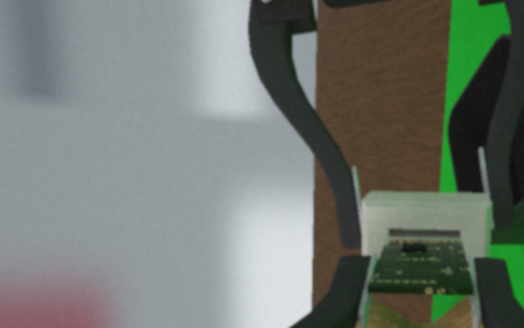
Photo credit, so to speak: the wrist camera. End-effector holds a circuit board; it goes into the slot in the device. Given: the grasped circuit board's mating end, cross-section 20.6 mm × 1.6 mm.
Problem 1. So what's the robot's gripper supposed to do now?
It's lined up and straight, so guide it straight in.
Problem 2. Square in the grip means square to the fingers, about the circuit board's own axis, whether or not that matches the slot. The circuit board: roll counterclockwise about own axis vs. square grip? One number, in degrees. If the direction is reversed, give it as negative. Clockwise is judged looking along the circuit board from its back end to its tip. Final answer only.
0
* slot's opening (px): (424, 233)
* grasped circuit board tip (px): (424, 242)
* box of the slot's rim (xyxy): [389, 229, 461, 238]
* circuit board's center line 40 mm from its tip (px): (421, 279)
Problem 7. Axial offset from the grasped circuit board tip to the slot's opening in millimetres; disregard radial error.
Hard to tell when looking along the axis: probably 6 to 24 mm. A side view would settle it.
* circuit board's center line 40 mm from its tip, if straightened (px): (421, 279)
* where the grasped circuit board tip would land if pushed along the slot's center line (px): (424, 233)
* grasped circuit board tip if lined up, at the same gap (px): (424, 242)
